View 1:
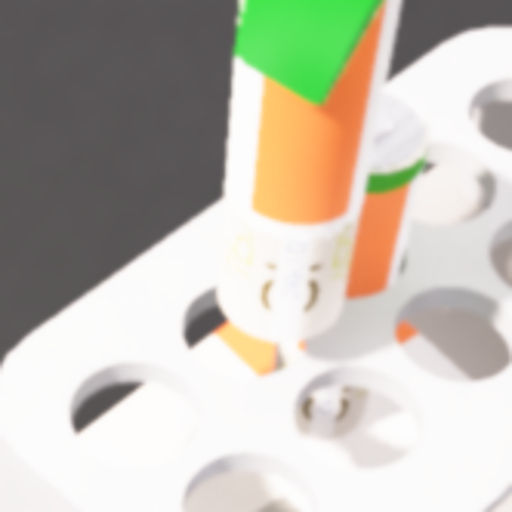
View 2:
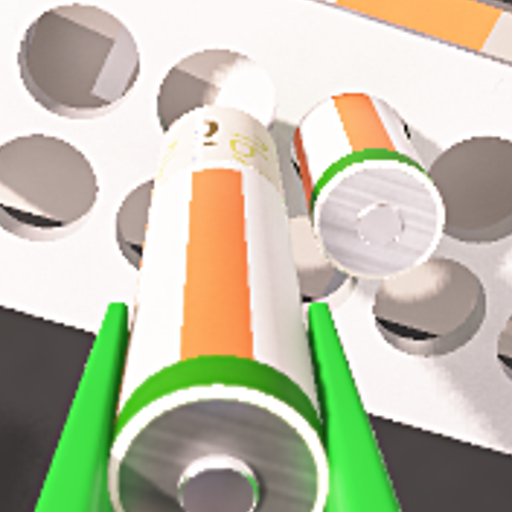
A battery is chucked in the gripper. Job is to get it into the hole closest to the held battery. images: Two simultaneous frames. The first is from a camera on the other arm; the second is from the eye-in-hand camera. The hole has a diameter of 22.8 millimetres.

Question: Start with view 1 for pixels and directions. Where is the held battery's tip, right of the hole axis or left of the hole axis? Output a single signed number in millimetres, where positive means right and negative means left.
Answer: +5.6
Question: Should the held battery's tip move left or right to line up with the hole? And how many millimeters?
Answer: left, 5.6 mm
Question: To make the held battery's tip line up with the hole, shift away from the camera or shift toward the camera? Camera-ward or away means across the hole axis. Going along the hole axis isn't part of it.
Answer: away
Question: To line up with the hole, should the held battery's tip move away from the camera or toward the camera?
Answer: away
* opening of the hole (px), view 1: (244, 328)
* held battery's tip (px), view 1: (280, 295)
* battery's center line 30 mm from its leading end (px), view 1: (300, 148)
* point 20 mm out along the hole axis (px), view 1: (253, 242)
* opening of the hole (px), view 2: (216, 106)
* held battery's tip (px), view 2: (218, 160)
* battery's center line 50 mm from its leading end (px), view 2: (218, 345)
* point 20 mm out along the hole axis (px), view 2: (216, 151)
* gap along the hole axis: 10.7 mm
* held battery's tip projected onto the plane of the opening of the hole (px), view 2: (218, 135)
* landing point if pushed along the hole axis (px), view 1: (274, 339)
